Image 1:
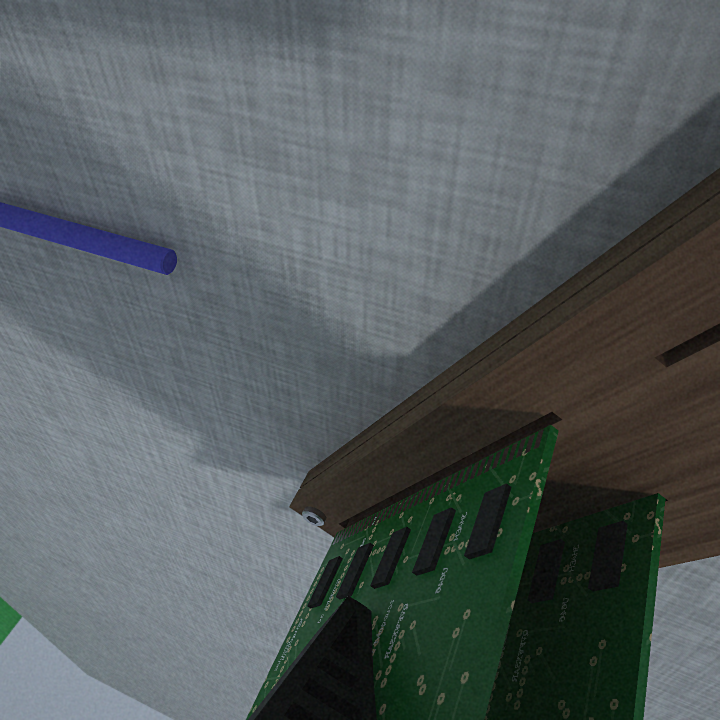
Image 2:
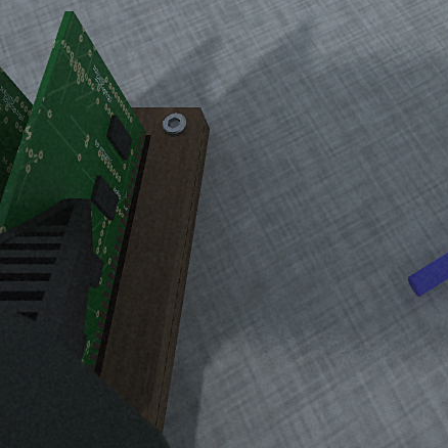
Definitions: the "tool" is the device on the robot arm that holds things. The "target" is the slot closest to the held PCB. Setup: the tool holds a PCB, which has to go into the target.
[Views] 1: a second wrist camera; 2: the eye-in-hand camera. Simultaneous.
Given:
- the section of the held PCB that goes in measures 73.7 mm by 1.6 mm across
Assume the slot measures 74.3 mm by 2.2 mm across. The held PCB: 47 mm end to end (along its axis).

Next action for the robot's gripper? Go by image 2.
It's lined up and straight, so push it straight in.
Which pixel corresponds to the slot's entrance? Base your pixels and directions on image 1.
(424, 483)
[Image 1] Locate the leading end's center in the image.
(422, 492)
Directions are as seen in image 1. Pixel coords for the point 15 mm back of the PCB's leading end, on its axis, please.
(395, 559)
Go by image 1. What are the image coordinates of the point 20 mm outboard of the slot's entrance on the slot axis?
(388, 574)
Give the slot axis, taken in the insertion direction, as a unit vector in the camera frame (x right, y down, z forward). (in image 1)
[0.39, -0.68, 0.62]
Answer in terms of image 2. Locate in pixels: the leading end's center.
(109, 284)
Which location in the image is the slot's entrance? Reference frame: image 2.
(114, 286)
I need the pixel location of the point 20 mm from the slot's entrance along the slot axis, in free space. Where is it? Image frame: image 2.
(79, 257)
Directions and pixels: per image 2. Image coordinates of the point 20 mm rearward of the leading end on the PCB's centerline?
(74, 255)
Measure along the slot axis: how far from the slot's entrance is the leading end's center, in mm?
2 mm
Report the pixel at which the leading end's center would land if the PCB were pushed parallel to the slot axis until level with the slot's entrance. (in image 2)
(113, 286)
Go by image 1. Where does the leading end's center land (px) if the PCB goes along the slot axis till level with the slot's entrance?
(425, 484)
